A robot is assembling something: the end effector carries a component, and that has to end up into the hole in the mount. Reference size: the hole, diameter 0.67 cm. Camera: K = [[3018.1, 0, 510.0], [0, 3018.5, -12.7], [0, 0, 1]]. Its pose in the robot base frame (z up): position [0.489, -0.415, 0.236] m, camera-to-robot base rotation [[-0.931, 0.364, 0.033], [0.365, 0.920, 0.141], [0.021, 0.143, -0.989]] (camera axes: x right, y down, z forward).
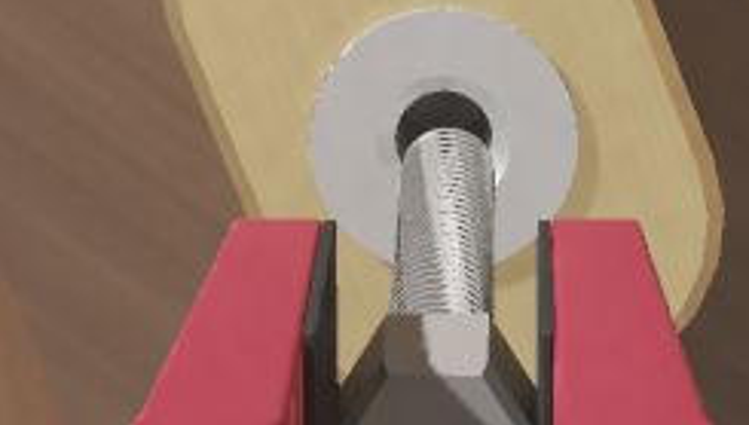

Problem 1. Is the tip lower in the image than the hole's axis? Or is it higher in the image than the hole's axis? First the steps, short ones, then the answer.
Tip at (448, 169), hole at (443, 142)
Gap along the axis ≈ 16.2 mm
Pushed straight in, it lands at (448, 121)
Its miss has a component of 21.3 px toward the top of the picture
Scale that way ≈ 14.41 px/mm
Offset = 21.3 / 14.41 = 1.5 mm
Final answer: higher

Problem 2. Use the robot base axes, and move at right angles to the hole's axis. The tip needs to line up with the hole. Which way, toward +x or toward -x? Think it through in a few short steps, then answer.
Move to the right ≈ -0.3 mm, along [-0.93, 0.37, 0.00]
Move toward the bottom of the picture ≈ 1.5 mm, along [0.37, 0.93, 0.00]
x: -0.3 × -0.93 + 1.5 × 0.37 = 0.8 mm
Final answer: +x

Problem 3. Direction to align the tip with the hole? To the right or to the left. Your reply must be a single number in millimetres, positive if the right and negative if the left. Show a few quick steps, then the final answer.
Tip at (448, 169), hole at (443, 142)
Gap along the axis ≈ 16.2 mm
Pushed straight in, it lands at (448, 121)
Its miss has a component of 4.5 px to the right
Scale that way ≈ 14.67 px/mm
Offset = 4.5 / 14.67 = 0.3 mm
Final answer: -0.3

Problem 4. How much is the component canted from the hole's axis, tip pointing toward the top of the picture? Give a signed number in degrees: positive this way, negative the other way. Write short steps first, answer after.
Tip at (448, 169)
30 mm back along its center line: (438, 392)
If it were straight, that would be at (448, 284)
The difference has a component of 111.0 px toward the bottom of the picture
At about 18.27 px/mm, that's 111.0 / 18.27 = 6.1 mm
Its rear end leans asin(6.1 / 30) = 12° that way, so its tip points toward the top of the picture
Final answer: 12

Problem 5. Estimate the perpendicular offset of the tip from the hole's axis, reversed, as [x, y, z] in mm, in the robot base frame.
[0.8, 1.3, 0.0]

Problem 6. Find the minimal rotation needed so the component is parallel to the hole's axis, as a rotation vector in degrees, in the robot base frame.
[10, -5, 0]

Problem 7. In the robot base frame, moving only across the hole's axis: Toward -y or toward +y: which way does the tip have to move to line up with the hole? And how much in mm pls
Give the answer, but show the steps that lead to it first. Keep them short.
Move to the right ≈ -0.3 mm, along [-0.93, 0.37, 0.00]
Move toward the bottom of the picture ≈ 1.5 mm, along [0.37, 0.93, 0.00]
y: -0.3 × 0.37 + 1.5 × 0.93 = 1.3 mm
Final answer: 1.3 mm +y

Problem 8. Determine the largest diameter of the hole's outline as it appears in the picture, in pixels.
98

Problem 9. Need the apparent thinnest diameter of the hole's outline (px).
96

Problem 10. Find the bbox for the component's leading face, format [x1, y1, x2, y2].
[402, 127, 494, 211]

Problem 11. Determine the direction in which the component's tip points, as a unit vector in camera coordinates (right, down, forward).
[0.00, -0.34, 0.94]

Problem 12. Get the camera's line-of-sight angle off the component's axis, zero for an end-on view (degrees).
23

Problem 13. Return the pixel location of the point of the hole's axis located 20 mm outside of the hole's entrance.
(443, 205)

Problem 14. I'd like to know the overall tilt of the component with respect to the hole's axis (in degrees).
12
